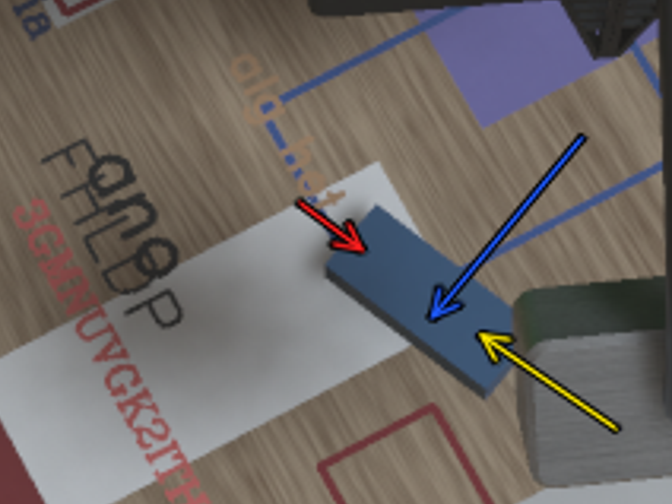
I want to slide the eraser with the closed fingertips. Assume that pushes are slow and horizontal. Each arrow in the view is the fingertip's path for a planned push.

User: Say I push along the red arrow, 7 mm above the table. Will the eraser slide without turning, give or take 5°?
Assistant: Yes.
